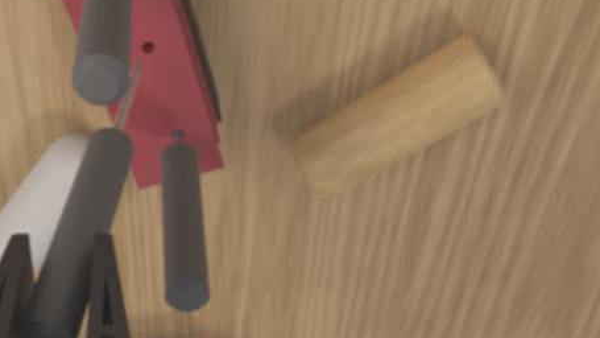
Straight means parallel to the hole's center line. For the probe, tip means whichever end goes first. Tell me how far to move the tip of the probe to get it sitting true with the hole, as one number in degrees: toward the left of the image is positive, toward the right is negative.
10°
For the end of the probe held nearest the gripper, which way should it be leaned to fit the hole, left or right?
right
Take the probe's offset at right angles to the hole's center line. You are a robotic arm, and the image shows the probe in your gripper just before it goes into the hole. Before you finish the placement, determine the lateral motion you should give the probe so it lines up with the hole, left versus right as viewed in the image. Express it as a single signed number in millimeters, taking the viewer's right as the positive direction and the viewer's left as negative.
+1.9 mm
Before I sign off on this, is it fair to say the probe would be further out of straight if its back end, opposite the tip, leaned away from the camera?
Yes
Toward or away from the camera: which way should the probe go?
Away from the camera
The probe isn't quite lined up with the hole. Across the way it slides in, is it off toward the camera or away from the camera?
toward
